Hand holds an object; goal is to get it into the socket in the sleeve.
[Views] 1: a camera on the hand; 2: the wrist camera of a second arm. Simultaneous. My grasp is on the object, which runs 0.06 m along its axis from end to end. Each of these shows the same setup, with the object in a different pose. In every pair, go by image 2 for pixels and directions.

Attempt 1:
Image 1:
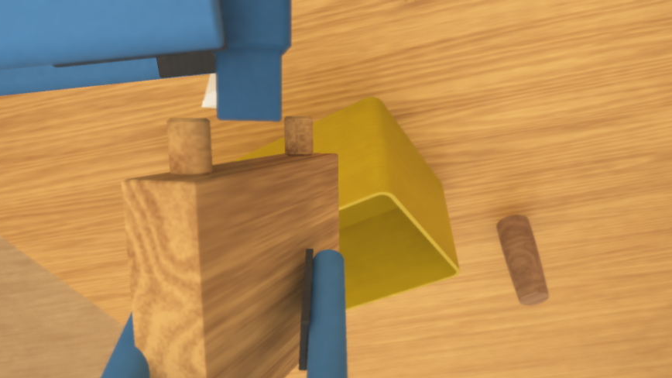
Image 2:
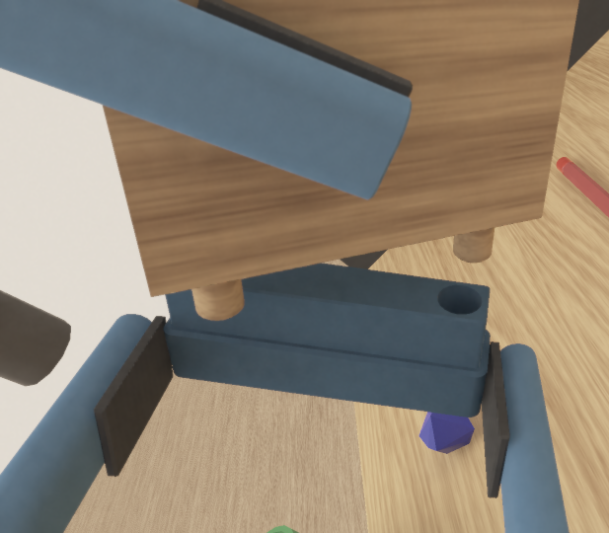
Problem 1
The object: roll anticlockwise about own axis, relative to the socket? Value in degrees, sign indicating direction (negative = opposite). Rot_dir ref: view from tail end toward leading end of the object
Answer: 31
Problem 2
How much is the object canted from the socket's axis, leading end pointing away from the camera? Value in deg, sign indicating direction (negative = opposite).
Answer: -2
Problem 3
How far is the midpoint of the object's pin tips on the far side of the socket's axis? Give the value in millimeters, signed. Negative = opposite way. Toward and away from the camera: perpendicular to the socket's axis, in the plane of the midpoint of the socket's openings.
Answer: 0.1
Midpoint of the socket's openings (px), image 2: (330, 281)
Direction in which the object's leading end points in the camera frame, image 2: [-0.08, 0.81, 0.58]

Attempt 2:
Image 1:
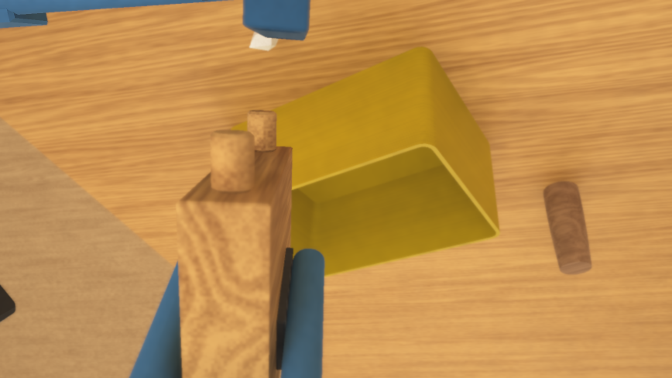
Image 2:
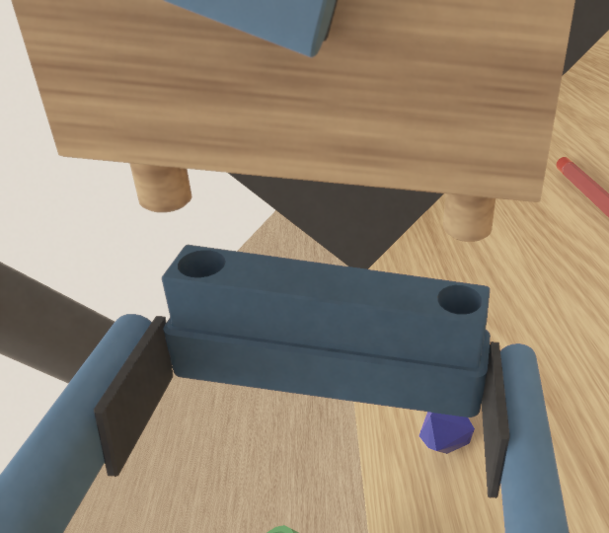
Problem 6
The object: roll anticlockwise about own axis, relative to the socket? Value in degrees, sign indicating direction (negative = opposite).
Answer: 3
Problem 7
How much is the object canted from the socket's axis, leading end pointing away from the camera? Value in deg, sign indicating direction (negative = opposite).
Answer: -2
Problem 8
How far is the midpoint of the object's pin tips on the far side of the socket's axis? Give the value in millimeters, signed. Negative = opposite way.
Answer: -5.8
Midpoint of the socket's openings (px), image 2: (330, 281)
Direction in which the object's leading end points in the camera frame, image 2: [-0.09, 0.80, 0.59]
